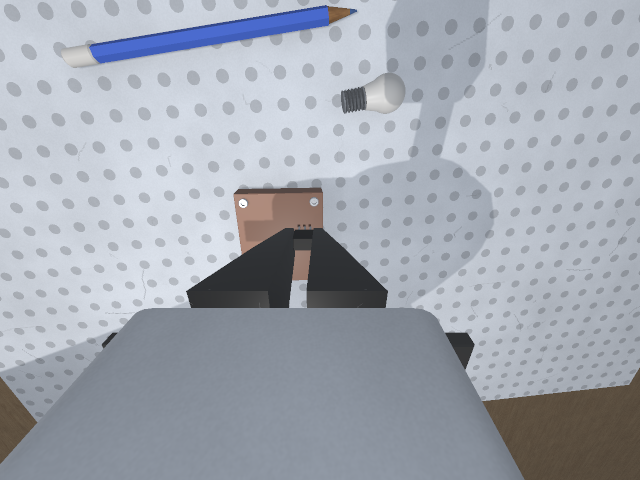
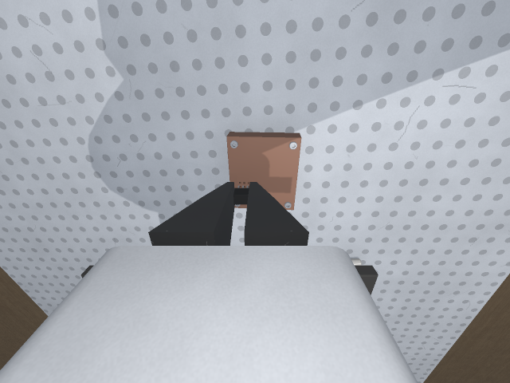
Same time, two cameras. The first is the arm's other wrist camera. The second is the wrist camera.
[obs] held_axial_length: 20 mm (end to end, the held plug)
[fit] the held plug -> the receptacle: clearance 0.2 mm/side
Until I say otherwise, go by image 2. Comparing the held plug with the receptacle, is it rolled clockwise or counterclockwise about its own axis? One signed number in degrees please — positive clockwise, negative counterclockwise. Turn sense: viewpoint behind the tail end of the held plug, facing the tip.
0

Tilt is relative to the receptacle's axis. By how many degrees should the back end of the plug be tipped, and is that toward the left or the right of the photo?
3°, toward the left.

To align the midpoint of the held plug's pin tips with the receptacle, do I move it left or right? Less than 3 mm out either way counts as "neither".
neither

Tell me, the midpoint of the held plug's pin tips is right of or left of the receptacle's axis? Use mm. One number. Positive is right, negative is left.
-0.3

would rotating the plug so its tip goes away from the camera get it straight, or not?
no

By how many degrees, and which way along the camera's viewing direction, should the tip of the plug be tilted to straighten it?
4° toward the camera
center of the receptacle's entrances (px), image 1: (304, 228)
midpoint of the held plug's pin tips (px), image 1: (305, 229)
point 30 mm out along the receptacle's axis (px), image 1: (305, 248)
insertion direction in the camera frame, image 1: [-0.07, -0.41, 0.91]
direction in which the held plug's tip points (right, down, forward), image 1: [0.00, -0.46, 0.89]
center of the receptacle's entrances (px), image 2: (244, 185)
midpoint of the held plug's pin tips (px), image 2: (243, 188)
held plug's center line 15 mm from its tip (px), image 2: (242, 196)
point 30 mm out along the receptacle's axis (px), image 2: (239, 205)
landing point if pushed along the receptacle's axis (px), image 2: (243, 185)
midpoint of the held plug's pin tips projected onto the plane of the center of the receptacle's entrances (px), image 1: (305, 227)
